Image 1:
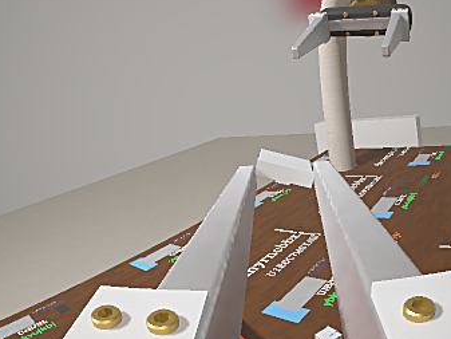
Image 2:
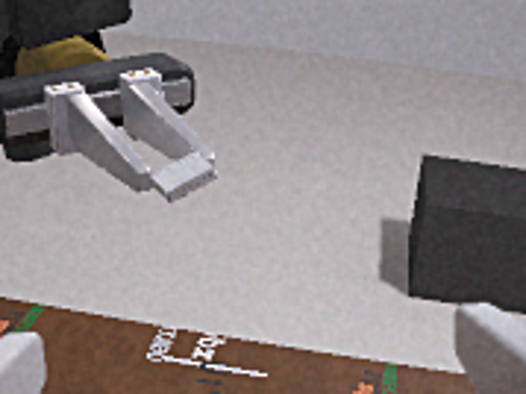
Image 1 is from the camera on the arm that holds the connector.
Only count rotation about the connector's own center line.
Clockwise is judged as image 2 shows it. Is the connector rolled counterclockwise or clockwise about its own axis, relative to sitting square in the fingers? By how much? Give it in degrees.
counterclockwise, 18°

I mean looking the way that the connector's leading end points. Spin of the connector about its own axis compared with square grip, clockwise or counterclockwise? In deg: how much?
clockwise, 18°
